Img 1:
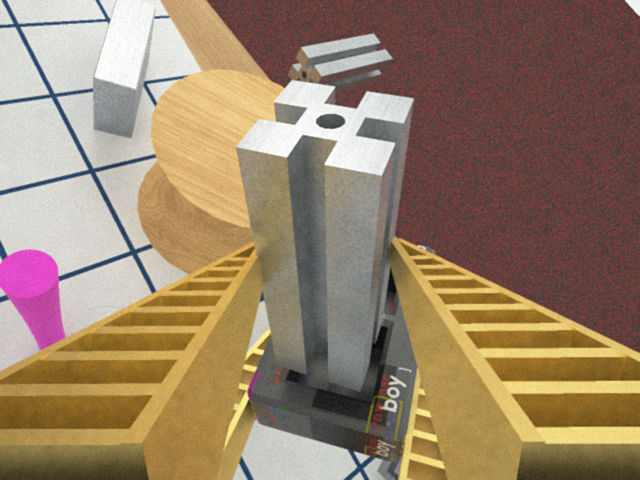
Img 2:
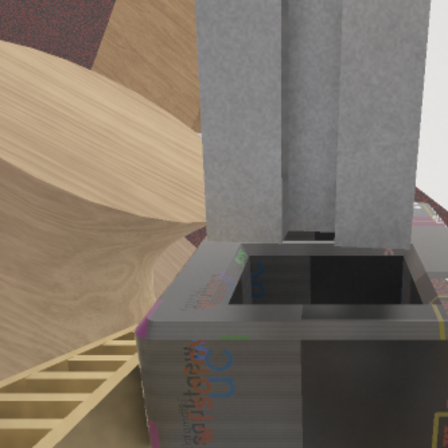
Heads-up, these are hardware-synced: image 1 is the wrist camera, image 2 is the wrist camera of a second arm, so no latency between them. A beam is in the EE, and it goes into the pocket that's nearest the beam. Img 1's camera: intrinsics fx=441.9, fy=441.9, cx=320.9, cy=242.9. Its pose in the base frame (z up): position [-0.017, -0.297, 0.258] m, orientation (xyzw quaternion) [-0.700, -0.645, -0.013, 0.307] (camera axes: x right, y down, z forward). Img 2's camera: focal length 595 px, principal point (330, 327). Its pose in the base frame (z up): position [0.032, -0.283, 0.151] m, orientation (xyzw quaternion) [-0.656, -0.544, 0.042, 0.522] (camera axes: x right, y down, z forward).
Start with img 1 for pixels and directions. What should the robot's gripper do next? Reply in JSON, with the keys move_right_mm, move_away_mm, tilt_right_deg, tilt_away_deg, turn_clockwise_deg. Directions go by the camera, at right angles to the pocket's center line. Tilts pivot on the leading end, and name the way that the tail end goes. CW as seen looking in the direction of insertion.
{"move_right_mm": 2.5, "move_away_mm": 2.0, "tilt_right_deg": -2, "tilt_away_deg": 0, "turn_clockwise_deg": -3}
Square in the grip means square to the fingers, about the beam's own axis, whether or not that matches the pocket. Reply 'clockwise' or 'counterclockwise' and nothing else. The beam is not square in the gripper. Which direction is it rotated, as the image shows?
clockwise
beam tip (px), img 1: (331, 341)
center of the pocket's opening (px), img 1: (338, 349)
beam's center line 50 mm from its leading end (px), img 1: (331, 245)
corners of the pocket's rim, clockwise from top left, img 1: (311, 307), (388, 324), (371, 399), (284, 377)
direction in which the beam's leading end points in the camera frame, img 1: [0.02, 0.69, 0.72]
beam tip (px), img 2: (315, 222)
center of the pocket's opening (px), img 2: (326, 269)
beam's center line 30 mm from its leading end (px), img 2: (319, 25)
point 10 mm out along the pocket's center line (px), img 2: (325, 214)
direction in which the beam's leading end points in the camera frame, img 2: [-0.03, 0.92, 0.39]
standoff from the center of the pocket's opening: 9.3 mm
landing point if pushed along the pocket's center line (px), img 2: (316, 273)
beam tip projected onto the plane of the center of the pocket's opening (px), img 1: (332, 354)
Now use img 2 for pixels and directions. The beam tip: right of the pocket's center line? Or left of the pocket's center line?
left
